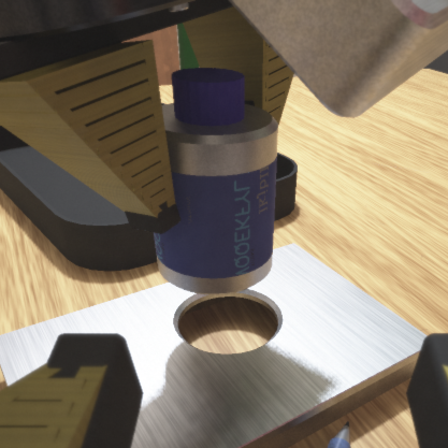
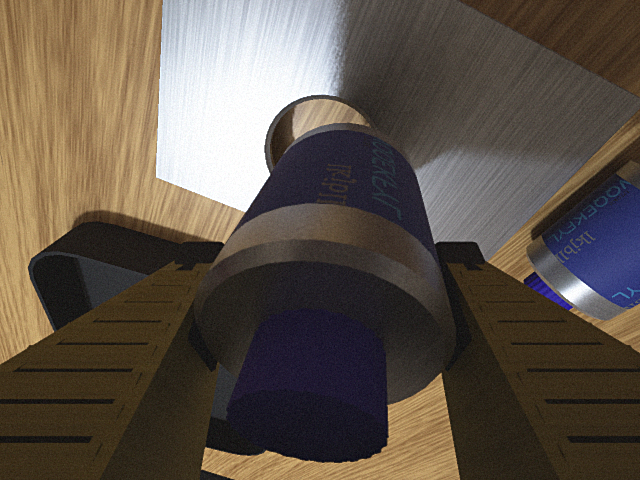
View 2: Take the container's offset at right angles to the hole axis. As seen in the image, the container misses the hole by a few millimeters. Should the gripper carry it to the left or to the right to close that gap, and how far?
To the left, 10.5 mm
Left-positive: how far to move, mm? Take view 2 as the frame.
10.5 mm
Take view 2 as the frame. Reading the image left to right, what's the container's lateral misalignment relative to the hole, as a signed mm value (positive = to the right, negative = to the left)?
+10.5 mm
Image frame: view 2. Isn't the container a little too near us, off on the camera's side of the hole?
Yes
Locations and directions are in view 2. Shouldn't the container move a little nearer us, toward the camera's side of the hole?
No
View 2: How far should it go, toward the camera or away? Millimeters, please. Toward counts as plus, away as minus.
-6.1 mm
